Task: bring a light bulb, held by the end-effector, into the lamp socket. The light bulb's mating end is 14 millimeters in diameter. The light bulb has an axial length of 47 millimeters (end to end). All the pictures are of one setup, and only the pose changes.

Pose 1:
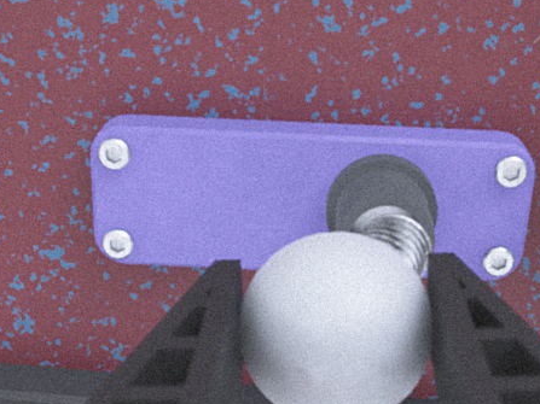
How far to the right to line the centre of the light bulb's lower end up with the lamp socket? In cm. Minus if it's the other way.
-0.19

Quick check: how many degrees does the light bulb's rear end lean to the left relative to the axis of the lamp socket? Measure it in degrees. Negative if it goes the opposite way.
21

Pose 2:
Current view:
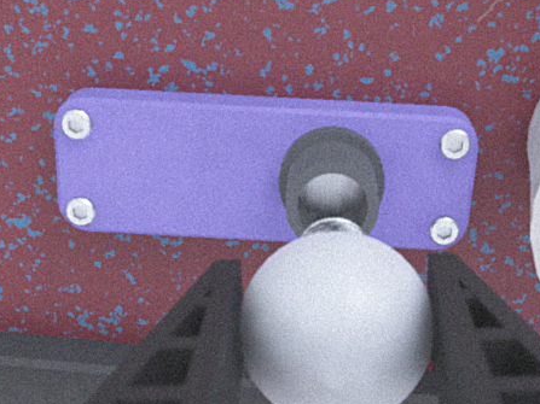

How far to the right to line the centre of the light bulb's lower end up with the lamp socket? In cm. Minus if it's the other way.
0.00

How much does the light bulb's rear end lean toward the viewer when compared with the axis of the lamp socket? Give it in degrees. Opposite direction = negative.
0

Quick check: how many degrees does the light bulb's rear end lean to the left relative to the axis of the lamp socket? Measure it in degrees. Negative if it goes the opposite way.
0
